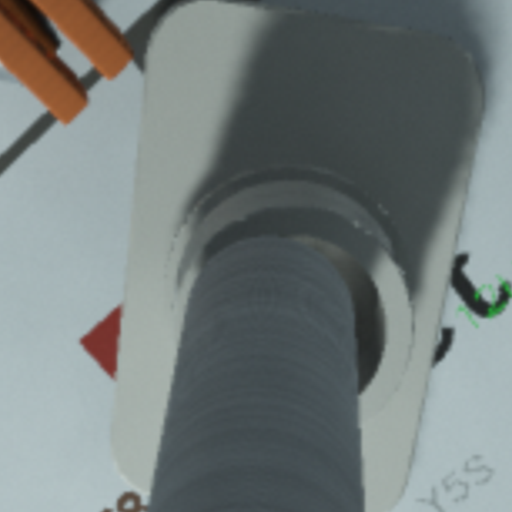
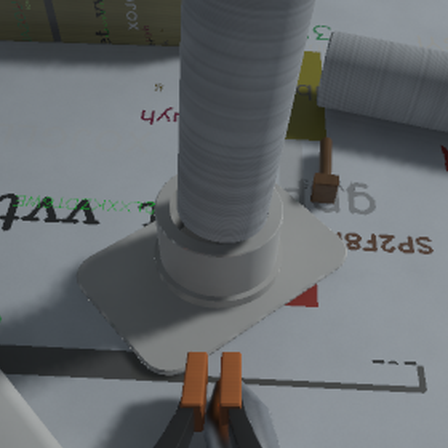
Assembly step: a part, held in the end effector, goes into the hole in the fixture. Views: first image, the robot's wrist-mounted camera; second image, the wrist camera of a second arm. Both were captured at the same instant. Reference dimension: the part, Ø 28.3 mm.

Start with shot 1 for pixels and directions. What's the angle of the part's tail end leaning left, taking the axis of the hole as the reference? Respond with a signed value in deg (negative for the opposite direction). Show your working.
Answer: Tip at (269, 322)
50 mm back along its center line: (261, 445)
If it were straight, that would be at (279, 424)
The difference has a component of 20.3 px left
At about 7.09 px/mm, that's 20.3 / 7.09 = 2.9 mm
Its tail end leans asin(2.9 / 50) = 3° that way, so its tip points right
Final answer: 3
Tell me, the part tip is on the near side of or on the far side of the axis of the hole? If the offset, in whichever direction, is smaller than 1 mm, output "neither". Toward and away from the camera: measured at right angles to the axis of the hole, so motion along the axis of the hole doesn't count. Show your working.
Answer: Shot 1: tip at (269, 322), hole at (293, 333)
Shot 2: tip at (222, 208), hole at (219, 206)
Let g be the gap along the axis, d the offset away from shot 1's camera, and s the offset to the right in shot 1
s ≈ -3.7 mm
In shot 1 it looks -2.2 mm out along the axis: 0.28 g + 0.96 d + 0.02 s = -2.2
In shot 2 it looks -0.4 mm out along the axis: 0.73 g + 0.56 d + 0.4 s = -0.4
Solving: g = 4.1 mm, d = -3.4 mm
Final answer: Near side
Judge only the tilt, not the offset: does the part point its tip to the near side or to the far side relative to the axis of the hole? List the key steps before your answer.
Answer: If it were straight, the part would be seen about 16° from end-on
It's seen about 19° from end-on
Its tail end leans 19 - 16 = 3° to the far side, so its tip points to the near side
Final answer: Near side
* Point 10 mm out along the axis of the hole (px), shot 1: (295, 350)
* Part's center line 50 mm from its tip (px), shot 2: (243, 37)
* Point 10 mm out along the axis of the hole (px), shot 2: (219, 181)
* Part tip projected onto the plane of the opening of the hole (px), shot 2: (222, 218)
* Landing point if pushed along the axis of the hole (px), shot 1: (269, 315)
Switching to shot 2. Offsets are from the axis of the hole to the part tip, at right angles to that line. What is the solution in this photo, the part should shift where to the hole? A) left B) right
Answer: A
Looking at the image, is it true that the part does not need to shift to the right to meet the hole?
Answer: Yes
